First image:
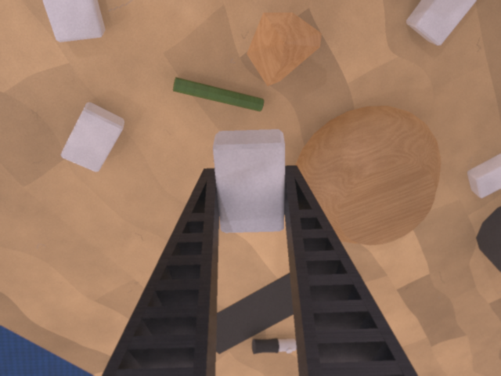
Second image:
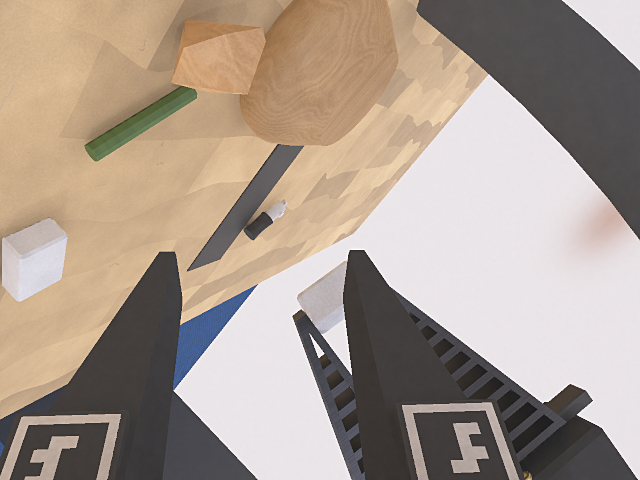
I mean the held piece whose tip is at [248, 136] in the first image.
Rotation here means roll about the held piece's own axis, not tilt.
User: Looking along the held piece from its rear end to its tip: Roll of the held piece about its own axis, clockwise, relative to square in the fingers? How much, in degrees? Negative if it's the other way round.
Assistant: -1
